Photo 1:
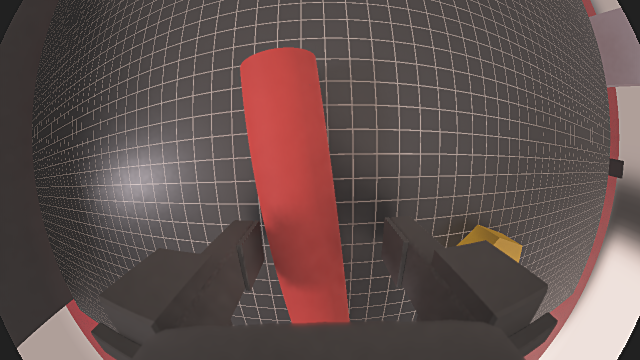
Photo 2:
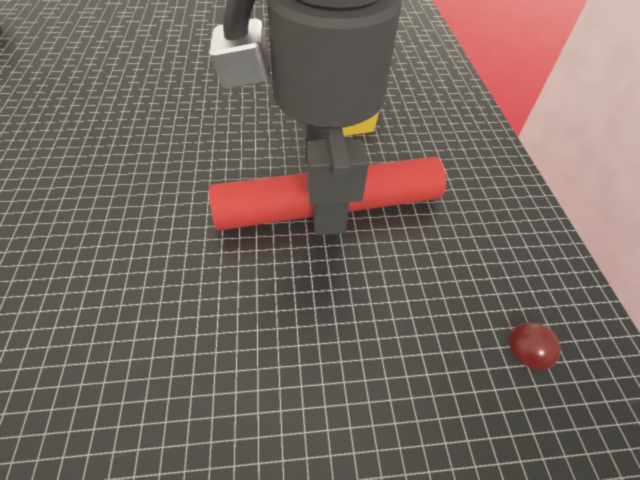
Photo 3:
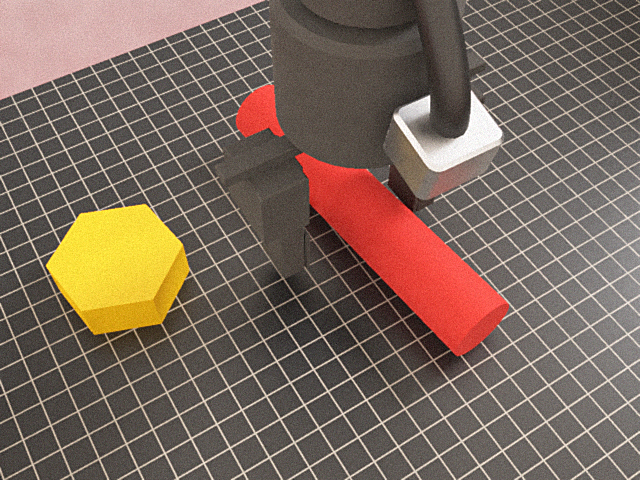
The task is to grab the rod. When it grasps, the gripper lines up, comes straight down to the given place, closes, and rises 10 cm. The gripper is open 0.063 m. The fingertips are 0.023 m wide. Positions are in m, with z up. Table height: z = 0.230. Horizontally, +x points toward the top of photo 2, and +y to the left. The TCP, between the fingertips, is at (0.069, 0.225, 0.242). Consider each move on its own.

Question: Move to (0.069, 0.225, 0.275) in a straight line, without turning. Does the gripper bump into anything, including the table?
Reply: No.

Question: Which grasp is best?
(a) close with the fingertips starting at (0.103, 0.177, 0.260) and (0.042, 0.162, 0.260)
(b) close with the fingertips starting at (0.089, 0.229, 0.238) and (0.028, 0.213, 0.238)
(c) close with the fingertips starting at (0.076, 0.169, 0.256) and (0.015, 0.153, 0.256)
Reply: (b)

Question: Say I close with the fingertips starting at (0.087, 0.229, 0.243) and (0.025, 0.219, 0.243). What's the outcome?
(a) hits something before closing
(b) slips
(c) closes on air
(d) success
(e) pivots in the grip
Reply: d
